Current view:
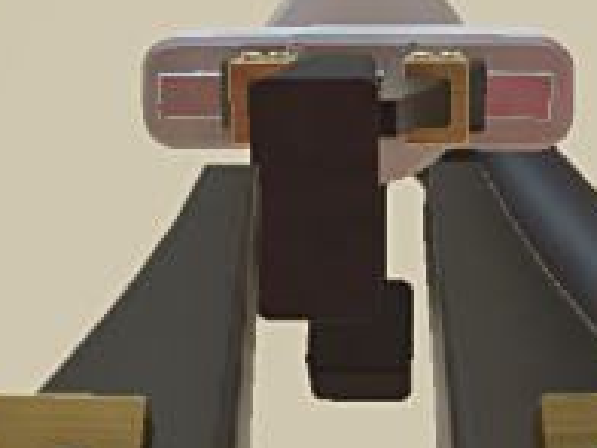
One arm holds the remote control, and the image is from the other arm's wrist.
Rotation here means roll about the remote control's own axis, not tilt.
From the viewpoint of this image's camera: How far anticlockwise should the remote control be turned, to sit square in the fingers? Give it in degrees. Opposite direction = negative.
0
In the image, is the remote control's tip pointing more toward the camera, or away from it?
Toward
